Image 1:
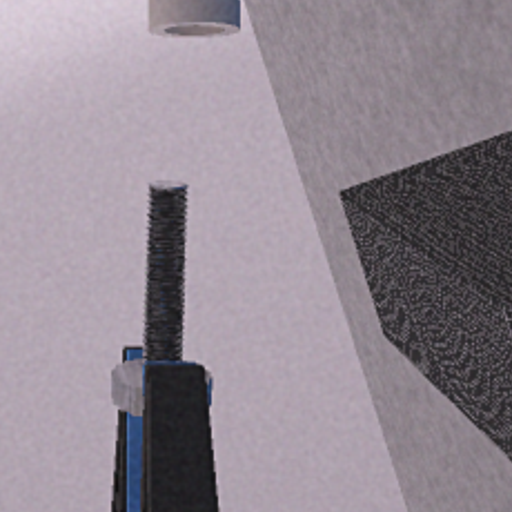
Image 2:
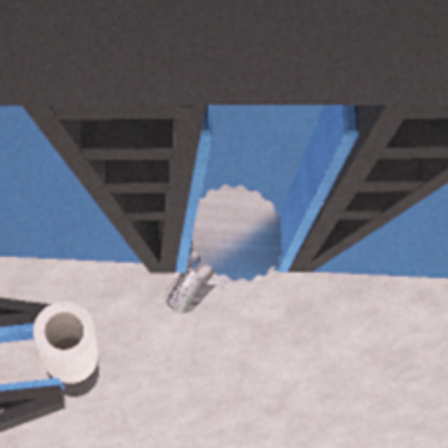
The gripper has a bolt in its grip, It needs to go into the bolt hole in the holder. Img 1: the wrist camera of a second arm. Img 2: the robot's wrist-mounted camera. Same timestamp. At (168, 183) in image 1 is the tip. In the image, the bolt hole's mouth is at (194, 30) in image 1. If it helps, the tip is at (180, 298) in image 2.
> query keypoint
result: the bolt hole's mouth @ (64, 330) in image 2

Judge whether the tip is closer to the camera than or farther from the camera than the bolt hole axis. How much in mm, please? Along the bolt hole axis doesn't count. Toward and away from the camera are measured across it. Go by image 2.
Farther, 0.3 mm
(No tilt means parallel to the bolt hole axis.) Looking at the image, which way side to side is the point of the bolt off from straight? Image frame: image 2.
Left
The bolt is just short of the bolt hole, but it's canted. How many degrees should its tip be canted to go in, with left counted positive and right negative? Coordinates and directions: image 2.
-11°
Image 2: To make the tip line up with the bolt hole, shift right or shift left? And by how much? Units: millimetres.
Left, 17.7 mm
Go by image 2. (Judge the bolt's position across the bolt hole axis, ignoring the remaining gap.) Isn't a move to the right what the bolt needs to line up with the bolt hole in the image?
No
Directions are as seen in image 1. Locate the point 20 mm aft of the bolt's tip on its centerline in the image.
(162, 350)
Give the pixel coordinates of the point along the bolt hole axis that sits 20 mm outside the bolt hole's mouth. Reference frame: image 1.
(196, 223)
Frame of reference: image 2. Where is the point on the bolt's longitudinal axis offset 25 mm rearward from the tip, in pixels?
(234, 236)
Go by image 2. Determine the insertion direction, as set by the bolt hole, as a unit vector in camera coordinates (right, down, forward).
[-0.02, 0.22, 0.97]
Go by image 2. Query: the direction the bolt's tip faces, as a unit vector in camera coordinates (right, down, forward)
[-0.22, 0.22, 0.95]
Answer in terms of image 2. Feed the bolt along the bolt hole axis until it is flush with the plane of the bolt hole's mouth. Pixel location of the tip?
(175, 327)
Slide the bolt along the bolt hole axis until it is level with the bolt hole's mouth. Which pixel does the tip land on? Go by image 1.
(167, 55)
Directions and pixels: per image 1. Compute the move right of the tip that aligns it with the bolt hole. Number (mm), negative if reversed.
3.1
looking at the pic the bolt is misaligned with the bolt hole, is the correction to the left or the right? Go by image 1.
to the right
